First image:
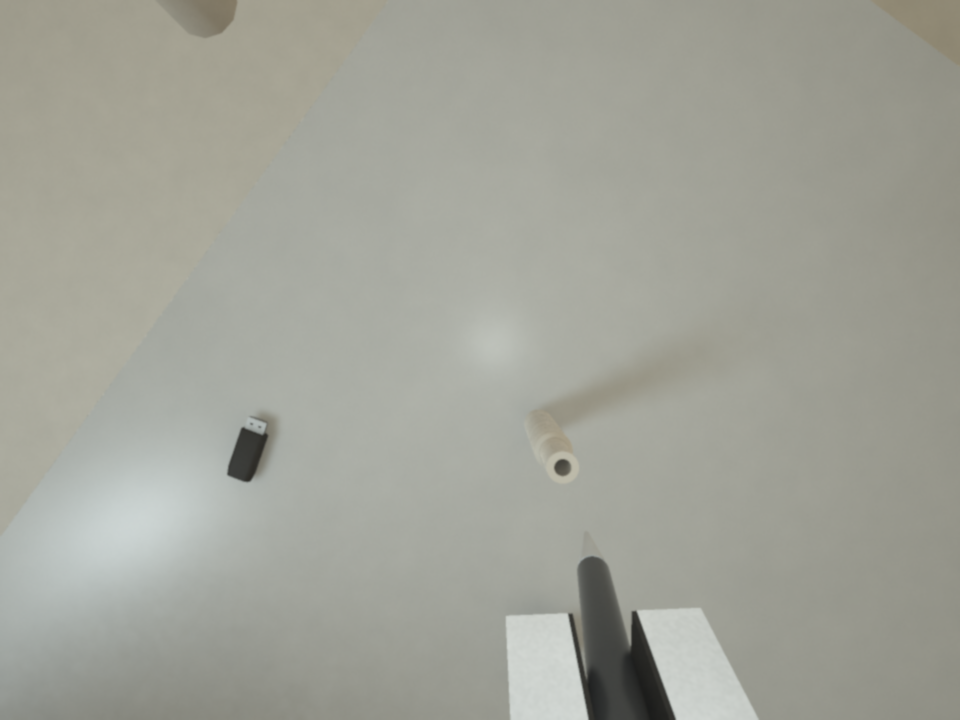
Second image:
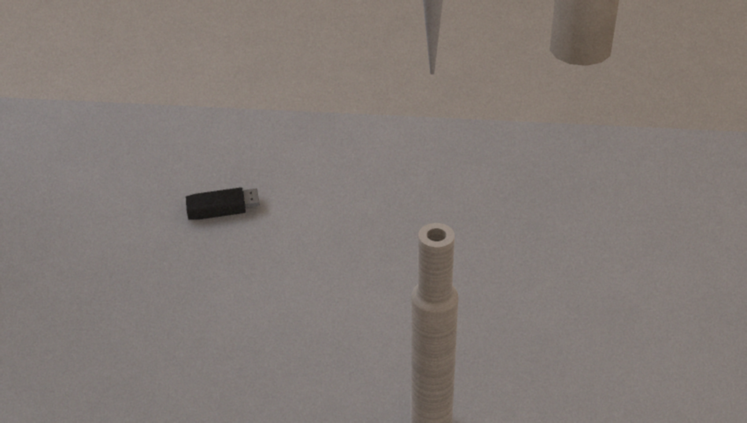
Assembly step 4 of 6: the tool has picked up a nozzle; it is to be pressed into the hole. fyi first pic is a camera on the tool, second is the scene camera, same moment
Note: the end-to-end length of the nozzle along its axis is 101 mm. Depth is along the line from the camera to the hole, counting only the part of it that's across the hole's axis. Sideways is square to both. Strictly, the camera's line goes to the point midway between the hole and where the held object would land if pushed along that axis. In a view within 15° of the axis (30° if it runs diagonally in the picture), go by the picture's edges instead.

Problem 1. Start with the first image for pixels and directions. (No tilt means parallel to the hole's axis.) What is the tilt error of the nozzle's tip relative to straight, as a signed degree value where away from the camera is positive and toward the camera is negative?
+7°
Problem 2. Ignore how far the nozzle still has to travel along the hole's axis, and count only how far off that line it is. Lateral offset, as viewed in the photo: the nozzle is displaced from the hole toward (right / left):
Left
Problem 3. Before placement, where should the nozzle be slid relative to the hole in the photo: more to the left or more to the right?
It should be slid more to the right.
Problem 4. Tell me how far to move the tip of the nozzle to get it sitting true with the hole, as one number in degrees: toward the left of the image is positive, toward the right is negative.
5°
